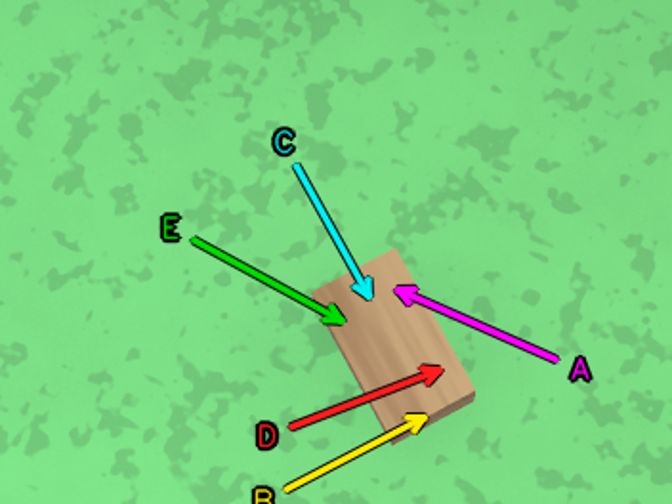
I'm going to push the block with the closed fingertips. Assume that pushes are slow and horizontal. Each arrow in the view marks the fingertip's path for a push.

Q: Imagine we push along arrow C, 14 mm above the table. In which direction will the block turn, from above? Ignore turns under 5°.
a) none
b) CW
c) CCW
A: a
